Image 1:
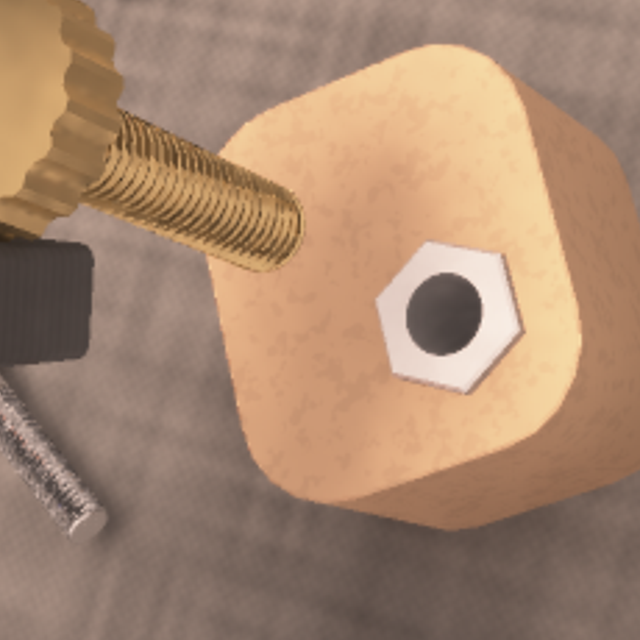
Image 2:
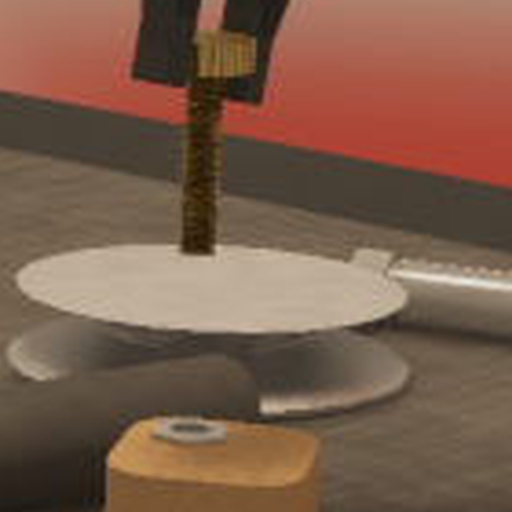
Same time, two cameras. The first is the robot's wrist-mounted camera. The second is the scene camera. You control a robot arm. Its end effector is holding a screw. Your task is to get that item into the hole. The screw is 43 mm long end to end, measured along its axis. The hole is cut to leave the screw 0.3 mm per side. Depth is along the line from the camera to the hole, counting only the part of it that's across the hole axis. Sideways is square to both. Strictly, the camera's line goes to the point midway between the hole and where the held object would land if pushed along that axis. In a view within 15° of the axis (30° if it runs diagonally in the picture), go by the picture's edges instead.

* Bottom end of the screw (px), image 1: [267, 229]
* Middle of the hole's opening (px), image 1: [443, 314]
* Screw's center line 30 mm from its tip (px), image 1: [66, 140]
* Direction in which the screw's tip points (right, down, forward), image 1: [0.46, 0.21, 0.87]
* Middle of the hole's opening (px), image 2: [190, 428]
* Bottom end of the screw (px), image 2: [196, 252]
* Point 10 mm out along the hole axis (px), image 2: [192, 380]
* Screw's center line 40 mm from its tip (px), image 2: [206, 53]
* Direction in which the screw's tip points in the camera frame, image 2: [-0.04, 0.96, 0.26]
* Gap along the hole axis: 37 mm
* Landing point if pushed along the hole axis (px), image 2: [188, 428]
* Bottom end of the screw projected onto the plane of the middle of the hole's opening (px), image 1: [444, 307]
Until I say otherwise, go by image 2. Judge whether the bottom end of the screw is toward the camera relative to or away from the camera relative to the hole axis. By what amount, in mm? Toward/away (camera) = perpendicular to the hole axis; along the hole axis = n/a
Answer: Toward, 1 mm
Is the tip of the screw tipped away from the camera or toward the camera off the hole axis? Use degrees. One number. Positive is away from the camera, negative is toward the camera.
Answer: 0
